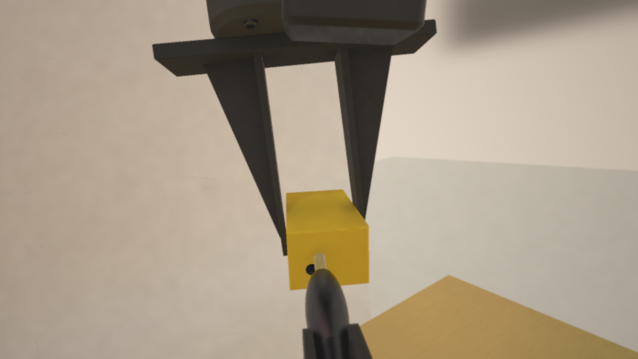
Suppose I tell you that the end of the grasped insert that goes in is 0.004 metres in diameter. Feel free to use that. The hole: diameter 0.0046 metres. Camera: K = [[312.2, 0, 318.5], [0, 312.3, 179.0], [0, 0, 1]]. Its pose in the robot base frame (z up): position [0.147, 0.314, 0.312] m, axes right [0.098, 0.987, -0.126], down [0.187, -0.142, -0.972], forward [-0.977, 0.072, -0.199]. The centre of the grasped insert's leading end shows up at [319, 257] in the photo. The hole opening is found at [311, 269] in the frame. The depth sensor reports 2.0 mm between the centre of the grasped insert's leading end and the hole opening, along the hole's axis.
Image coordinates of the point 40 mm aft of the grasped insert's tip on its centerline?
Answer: [331, 345]
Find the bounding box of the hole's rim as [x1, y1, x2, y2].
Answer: [305, 263, 318, 275]
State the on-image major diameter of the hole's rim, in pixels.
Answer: 13 px
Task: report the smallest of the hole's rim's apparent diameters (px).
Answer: 11 px
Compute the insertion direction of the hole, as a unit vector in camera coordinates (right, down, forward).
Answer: [-0.10, -0.22, 0.97]
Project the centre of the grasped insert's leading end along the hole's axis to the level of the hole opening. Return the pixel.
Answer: [318, 255]
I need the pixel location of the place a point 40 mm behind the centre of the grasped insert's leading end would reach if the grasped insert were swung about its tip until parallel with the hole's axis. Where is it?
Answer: [337, 337]
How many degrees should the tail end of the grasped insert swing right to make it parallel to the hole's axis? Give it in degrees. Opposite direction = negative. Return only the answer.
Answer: 2
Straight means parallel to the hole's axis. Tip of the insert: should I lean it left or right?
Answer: Left.
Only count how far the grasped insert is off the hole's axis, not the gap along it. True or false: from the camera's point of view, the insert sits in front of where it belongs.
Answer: True
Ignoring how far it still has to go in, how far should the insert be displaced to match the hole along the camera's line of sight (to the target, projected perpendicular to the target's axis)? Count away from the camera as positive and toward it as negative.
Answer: +4.9 mm
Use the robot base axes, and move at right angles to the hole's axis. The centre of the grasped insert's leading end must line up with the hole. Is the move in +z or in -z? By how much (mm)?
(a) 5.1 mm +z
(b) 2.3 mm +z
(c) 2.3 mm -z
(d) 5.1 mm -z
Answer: d
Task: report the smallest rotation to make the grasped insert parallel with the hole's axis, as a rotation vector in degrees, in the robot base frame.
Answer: [0, -3, 2]
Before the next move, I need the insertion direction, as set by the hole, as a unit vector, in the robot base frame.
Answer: [-1.00, 0.00, 0.03]
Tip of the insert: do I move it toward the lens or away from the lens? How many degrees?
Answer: Away from the lens, 2°
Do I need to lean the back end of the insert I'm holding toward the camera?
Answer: Yes.
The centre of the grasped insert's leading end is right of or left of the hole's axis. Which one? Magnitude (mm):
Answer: Right, 3.4 mm
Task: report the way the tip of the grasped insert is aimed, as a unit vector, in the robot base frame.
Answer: [-1.00, 0.04, 0.07]
